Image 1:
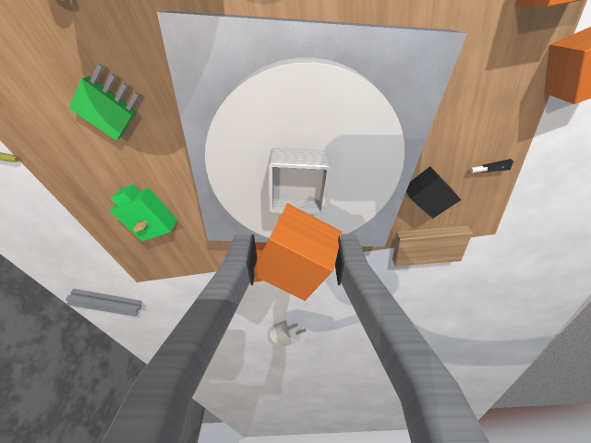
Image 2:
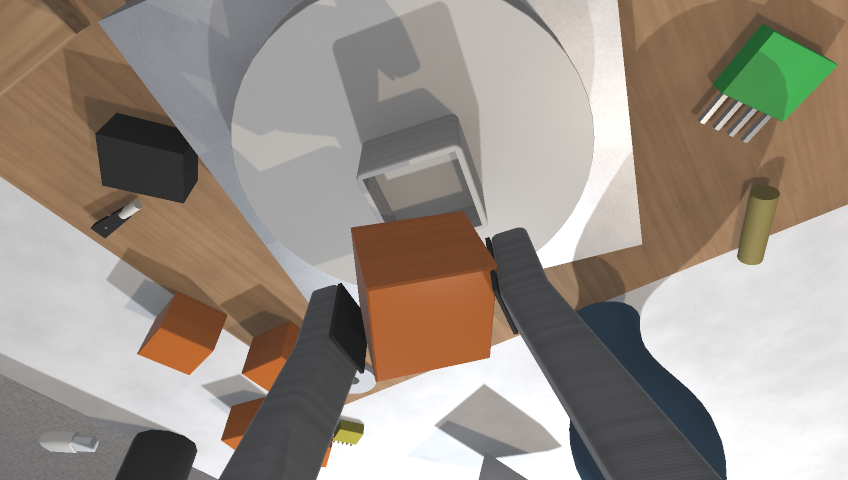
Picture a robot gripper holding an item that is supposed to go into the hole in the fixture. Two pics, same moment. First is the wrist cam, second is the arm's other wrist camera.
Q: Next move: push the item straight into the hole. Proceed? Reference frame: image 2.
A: No. Swing the item's rear end 14° to the left and 7° further from the camera, pivoting on its leading end. Turn it 20° anticlockwise, as seen from its rear end. Shift the item 4.5 mm to the right and 3.9 mm further from the camera. Then guide it straight in.

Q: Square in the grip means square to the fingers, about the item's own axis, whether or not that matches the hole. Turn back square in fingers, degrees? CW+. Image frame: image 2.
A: -23°

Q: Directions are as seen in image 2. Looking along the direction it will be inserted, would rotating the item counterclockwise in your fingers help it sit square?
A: Yes

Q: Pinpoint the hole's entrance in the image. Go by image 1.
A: (298, 191)

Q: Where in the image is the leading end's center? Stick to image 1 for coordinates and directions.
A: (303, 235)

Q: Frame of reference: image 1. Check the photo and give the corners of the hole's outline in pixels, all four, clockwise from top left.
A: (272, 167), (327, 169), (320, 212), (272, 210)

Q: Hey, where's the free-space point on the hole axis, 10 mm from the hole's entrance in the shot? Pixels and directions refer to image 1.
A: (298, 200)

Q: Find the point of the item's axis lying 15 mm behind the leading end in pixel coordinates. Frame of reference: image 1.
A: (295, 254)

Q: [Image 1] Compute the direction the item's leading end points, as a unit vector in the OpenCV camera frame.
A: [0.27, -0.63, 0.73]

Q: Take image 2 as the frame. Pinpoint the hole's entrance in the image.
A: (424, 203)

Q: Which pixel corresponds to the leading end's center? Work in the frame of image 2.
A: (409, 263)

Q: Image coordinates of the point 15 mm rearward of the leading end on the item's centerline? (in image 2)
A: (422, 296)

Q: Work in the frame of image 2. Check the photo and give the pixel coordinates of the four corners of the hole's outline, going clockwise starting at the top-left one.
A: (362, 179), (455, 150), (482, 225), (398, 248)

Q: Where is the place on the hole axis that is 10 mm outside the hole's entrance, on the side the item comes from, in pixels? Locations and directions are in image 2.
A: (424, 221)

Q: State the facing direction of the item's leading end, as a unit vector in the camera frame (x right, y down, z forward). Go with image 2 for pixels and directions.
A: [-0.25, -0.54, 0.81]

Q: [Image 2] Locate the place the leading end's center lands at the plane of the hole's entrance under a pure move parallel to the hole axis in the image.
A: (411, 194)

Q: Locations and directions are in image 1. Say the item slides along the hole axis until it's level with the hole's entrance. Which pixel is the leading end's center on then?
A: (301, 198)

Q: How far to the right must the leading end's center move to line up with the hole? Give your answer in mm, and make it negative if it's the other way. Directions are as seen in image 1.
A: -2.4

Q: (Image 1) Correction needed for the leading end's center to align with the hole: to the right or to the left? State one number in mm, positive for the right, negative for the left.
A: -2.4
